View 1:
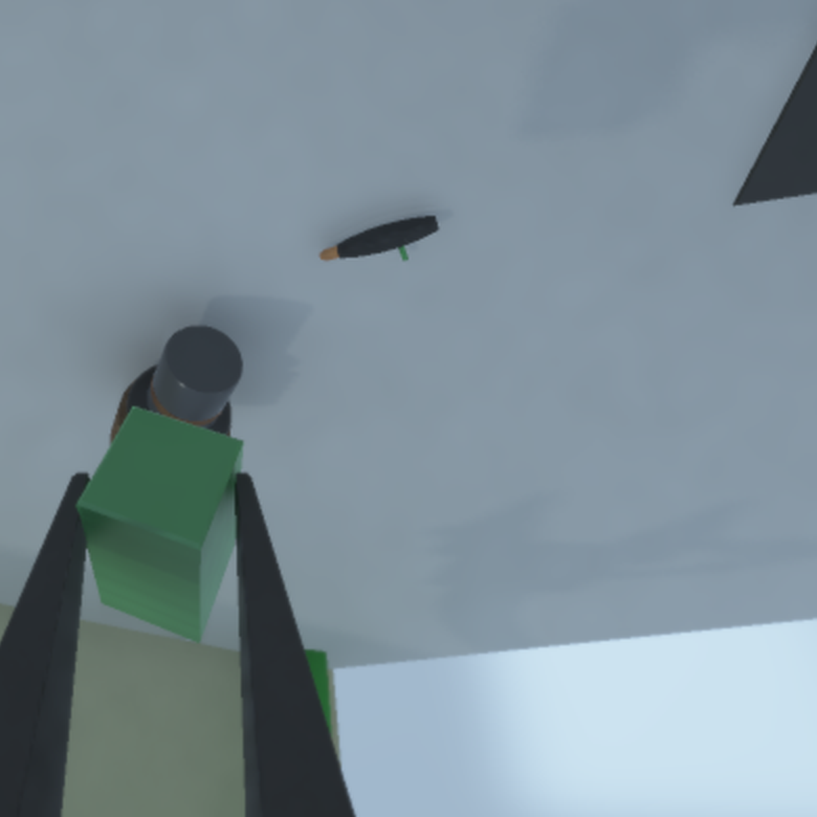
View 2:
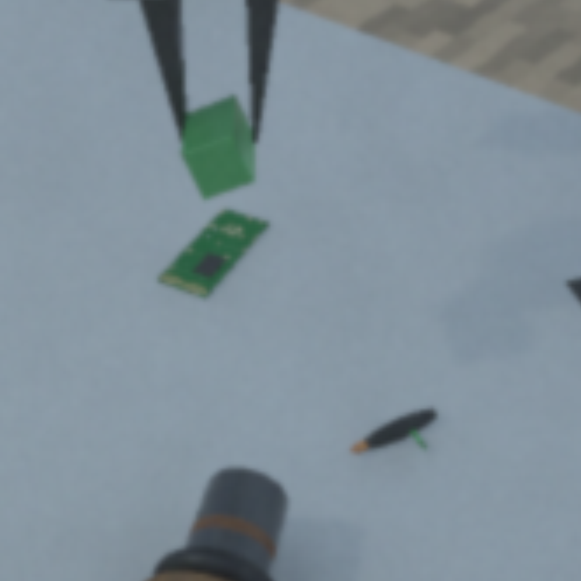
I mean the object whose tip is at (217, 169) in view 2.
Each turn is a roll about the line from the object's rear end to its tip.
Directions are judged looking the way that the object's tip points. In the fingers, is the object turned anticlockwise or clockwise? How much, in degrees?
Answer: clockwise, 21 degrees

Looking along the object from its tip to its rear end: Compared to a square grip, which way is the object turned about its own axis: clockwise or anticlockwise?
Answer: anticlockwise

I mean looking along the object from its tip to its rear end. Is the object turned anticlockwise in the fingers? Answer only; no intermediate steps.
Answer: yes
